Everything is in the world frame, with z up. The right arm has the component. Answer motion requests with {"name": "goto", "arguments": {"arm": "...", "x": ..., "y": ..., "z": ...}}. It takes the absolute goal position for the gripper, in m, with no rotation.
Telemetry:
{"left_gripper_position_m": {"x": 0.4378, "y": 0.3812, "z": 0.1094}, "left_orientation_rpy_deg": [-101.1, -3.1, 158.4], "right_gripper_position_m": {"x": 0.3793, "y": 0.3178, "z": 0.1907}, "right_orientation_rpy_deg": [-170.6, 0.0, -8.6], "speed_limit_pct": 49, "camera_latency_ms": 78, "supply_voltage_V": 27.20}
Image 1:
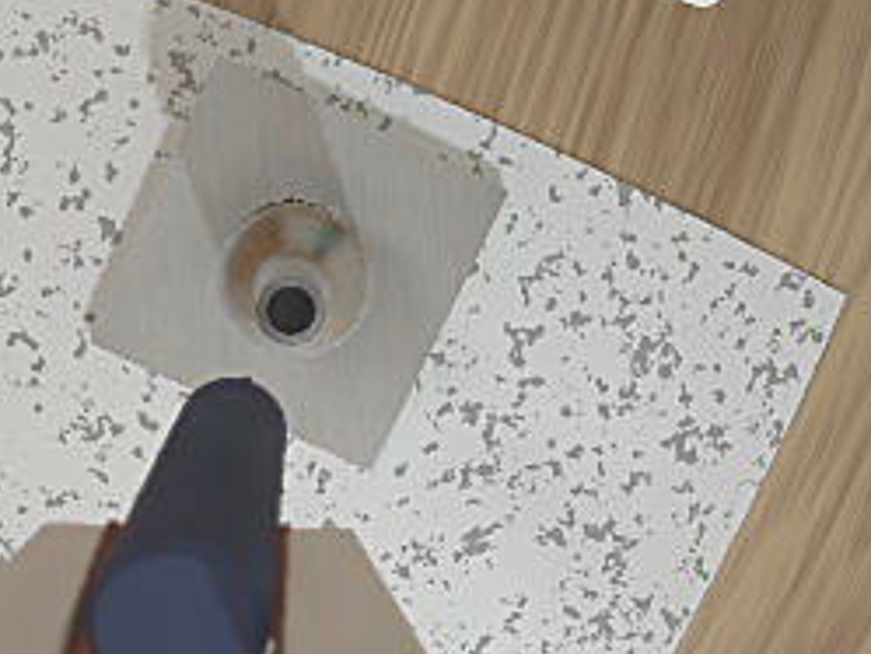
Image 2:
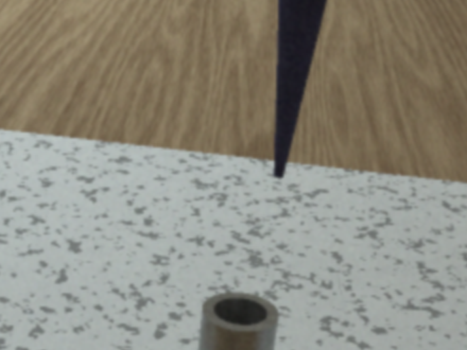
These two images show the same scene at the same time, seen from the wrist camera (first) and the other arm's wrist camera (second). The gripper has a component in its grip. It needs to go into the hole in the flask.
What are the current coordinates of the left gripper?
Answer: {"x": 0.4378, "y": 0.3812, "z": 0.1094}
